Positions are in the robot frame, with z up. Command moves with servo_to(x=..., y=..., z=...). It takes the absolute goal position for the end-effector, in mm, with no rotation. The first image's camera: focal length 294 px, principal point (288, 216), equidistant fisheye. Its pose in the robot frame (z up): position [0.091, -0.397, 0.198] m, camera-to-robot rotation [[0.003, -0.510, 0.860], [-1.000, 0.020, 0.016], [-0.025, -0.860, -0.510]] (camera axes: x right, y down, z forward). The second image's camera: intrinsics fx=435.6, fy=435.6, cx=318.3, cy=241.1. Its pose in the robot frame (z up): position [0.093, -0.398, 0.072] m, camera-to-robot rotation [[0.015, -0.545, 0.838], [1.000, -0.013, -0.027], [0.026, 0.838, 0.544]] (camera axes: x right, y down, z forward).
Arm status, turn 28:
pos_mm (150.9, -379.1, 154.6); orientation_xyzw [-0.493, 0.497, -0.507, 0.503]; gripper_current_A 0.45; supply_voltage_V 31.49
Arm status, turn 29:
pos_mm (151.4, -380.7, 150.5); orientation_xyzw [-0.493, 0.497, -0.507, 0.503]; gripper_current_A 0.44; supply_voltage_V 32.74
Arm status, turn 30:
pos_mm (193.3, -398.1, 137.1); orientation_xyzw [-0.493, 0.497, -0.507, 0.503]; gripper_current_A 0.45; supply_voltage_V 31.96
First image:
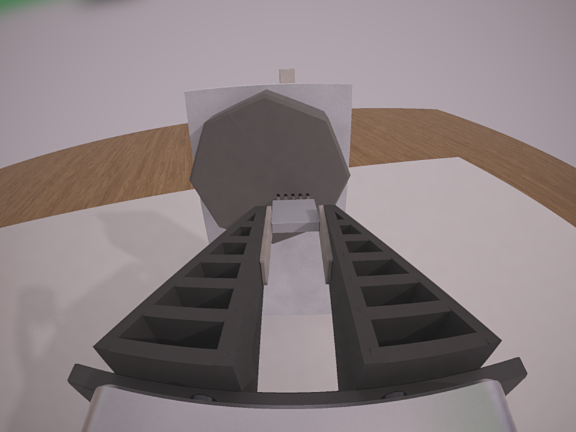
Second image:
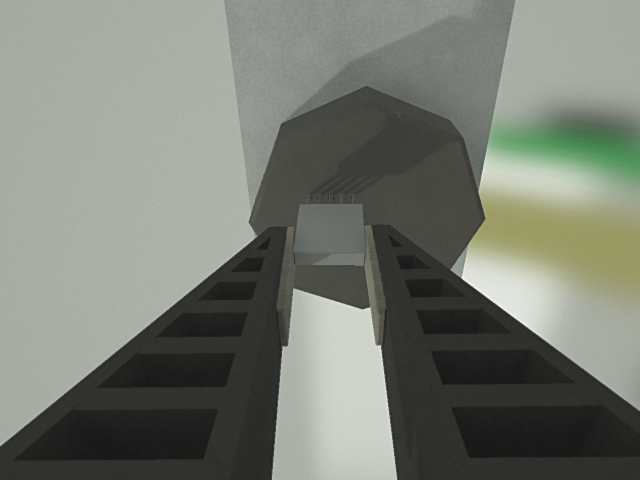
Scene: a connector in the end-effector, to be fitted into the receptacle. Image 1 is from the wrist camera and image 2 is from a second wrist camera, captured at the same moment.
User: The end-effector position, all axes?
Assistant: (193.3, -398.1, 137.1)
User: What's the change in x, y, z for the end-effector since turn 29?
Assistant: (41.9, -17.4, -13.4)
